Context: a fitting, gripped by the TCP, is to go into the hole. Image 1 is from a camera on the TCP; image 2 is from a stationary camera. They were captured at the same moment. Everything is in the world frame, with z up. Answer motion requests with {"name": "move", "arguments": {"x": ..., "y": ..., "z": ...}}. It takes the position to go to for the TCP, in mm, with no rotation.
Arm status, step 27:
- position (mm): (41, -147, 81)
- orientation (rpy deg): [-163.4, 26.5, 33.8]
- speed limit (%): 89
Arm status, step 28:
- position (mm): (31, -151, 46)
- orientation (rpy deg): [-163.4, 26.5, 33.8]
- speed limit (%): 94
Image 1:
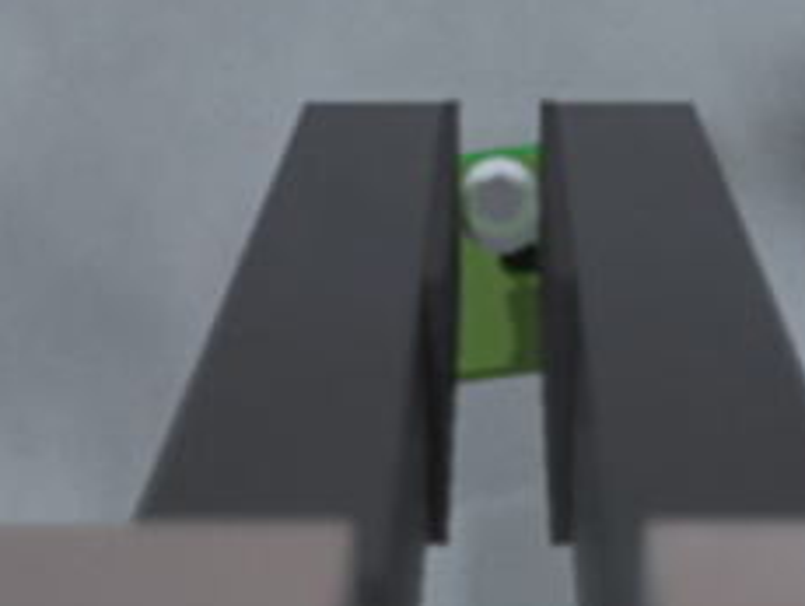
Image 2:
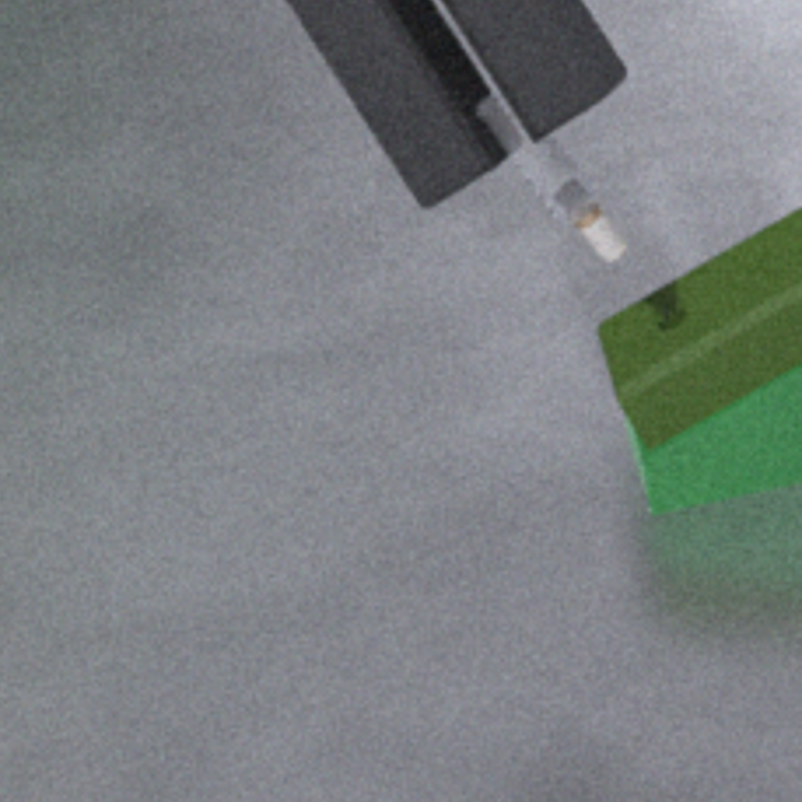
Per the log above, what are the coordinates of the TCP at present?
(31, -151, 46)
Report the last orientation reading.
[-163.4, 26.5, 33.8]
